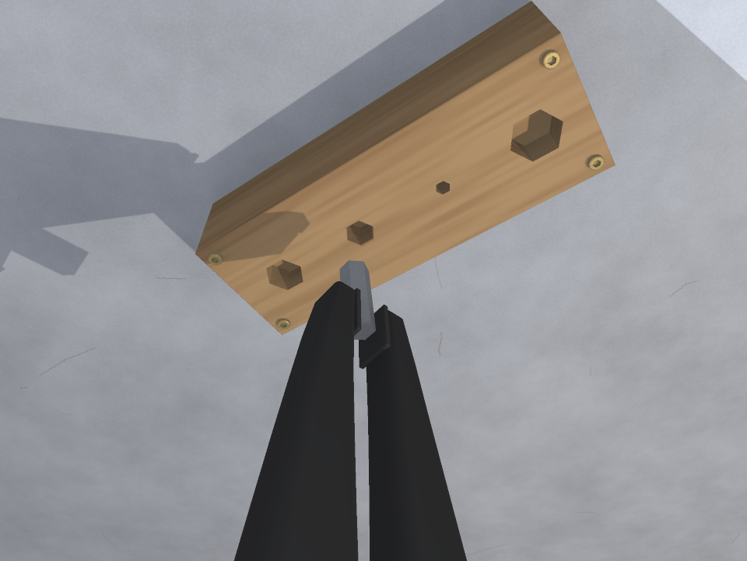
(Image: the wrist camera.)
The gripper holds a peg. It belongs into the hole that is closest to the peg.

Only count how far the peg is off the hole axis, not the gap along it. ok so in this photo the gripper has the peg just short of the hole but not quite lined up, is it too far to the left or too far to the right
too far to the left
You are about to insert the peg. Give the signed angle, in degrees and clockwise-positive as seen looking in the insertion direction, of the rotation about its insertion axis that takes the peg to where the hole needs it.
+17.4°
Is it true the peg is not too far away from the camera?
Yes
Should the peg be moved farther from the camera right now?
Yes
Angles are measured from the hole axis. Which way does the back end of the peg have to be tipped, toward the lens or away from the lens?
Toward the lens
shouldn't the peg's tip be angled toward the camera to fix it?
no
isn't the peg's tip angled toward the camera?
yes
